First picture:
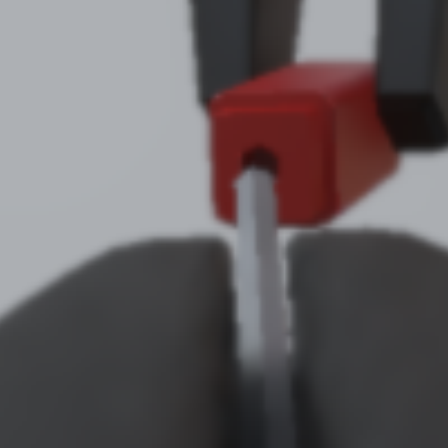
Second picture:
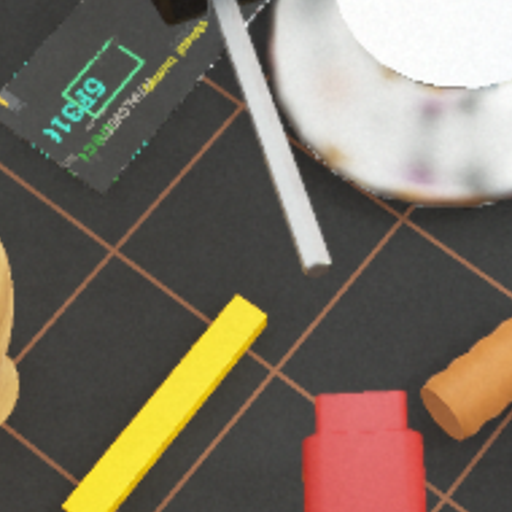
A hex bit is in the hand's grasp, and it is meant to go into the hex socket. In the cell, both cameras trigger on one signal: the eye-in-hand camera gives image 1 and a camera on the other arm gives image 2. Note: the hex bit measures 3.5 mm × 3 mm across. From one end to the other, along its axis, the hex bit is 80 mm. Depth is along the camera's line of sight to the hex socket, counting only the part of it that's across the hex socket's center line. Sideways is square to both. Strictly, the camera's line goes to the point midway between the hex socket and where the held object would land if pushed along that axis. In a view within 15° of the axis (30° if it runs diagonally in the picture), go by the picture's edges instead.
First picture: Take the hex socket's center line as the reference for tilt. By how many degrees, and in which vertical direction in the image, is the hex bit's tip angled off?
12° up

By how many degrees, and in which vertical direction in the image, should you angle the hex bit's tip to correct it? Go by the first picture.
12° down

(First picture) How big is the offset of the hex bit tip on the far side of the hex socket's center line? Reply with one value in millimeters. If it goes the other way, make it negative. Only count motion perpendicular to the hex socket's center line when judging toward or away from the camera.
-4

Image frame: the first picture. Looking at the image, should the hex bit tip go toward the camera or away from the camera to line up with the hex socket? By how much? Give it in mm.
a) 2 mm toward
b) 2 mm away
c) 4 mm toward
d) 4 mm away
d

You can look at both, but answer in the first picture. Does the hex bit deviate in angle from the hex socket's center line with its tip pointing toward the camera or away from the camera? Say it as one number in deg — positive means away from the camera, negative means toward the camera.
11

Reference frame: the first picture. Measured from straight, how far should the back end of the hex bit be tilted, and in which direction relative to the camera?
11°, away from the camera

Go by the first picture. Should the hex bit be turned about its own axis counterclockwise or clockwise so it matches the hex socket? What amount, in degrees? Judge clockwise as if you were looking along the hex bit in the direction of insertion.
Unclear from this view: probably between 26 degrees clockwise and 3 degrees counterclockwise. A closer look or another angle would help.
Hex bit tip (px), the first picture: (255, 186)
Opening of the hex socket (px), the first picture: (259, 167)
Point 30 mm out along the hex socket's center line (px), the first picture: (169, 217)
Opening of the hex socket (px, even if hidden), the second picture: (361, 412)
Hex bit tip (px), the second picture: (318, 270)
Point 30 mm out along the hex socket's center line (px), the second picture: (351, 187)
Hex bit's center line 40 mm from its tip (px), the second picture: (234, 34)
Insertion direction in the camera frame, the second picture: [0.01, 0.94, -0.34]
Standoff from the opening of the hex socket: 18 mm
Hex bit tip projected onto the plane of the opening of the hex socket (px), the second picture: (322, 411)
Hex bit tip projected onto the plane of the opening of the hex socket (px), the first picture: (303, 158)

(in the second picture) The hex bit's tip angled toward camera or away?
toward

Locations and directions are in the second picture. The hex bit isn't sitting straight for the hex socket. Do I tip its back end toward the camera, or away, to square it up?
Toward
